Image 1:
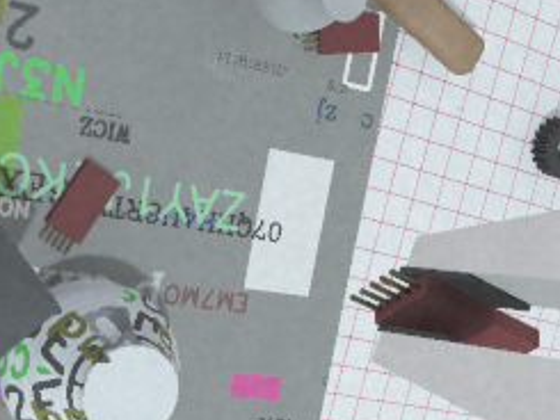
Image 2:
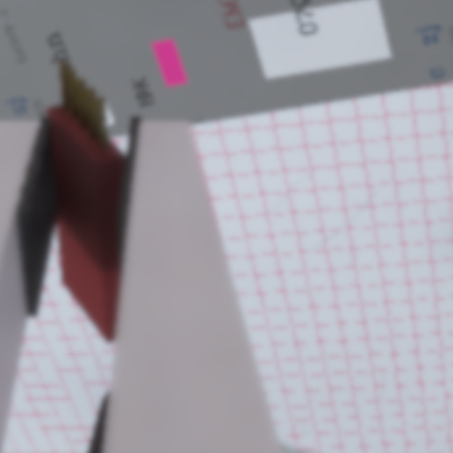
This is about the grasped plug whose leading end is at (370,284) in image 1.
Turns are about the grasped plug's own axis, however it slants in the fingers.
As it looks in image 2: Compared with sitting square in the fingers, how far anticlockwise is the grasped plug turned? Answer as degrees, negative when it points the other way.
29
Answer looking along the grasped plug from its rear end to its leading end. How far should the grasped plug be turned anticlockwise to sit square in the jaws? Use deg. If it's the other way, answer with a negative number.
29
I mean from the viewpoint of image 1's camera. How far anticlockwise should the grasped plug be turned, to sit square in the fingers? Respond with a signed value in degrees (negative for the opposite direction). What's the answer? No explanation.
-29
